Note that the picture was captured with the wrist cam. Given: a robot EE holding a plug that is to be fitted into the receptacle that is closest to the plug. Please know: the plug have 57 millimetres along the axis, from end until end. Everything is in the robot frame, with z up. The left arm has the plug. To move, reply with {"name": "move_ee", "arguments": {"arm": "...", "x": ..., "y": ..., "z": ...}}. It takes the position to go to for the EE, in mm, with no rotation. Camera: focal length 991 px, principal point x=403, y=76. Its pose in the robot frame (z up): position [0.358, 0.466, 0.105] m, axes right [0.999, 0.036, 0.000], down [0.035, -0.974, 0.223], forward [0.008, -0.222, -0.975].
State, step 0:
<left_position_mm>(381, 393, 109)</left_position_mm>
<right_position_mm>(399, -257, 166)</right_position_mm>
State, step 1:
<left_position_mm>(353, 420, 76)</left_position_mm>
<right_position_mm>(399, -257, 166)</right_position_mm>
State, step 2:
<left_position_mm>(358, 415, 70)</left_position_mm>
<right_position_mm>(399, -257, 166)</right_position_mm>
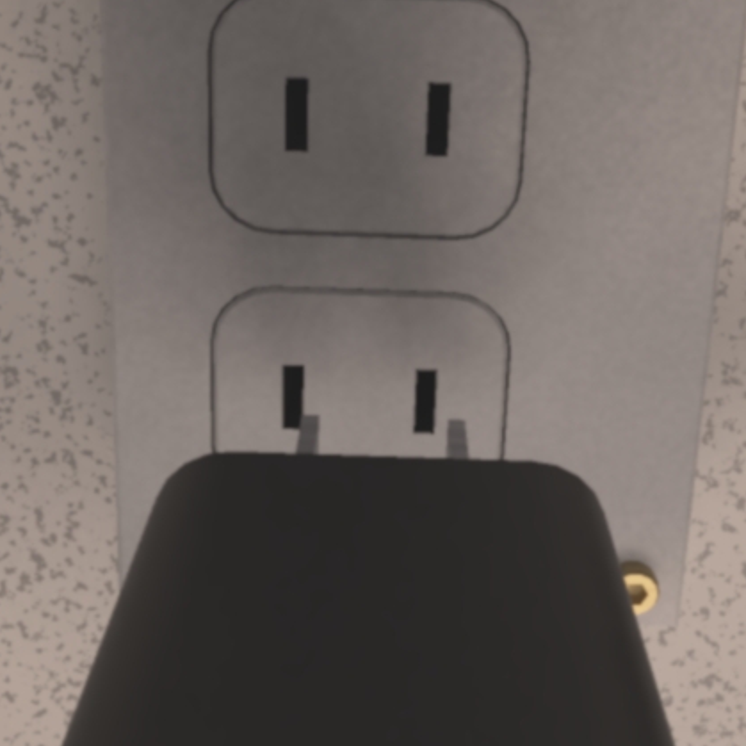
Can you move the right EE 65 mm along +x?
{"name": "move_ee", "arguments": {"arm": "right", "x": 464, "y": -257, "z": 166}}
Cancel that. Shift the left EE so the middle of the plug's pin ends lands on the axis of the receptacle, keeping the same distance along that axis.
{"name": "move_ee", "arguments": {"arm": "left", "x": 356, "y": 415, "z": 70}}
